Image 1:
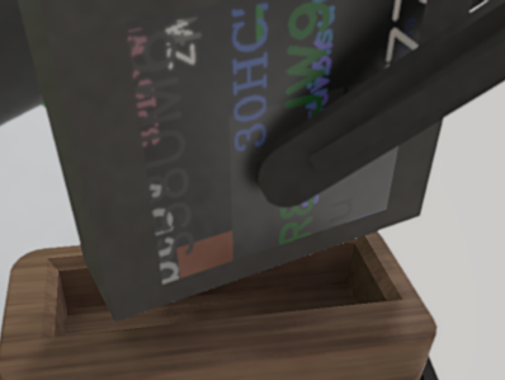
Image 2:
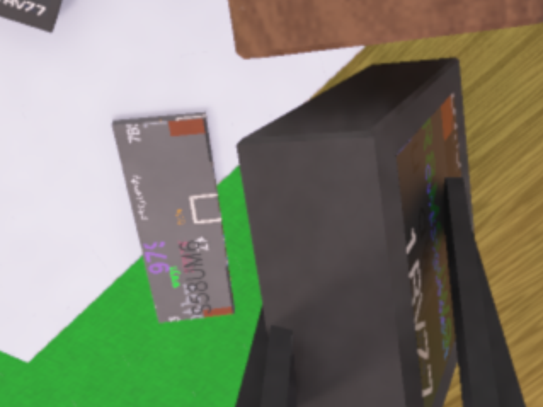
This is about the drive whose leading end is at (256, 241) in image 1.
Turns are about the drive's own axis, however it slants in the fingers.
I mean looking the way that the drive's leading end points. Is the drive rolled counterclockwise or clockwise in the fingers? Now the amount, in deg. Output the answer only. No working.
15.5° counterclockwise

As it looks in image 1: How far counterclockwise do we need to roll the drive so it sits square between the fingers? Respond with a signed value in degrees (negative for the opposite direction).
-15.5

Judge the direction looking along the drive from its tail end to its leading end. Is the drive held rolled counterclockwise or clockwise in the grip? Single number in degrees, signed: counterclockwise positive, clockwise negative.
15.5
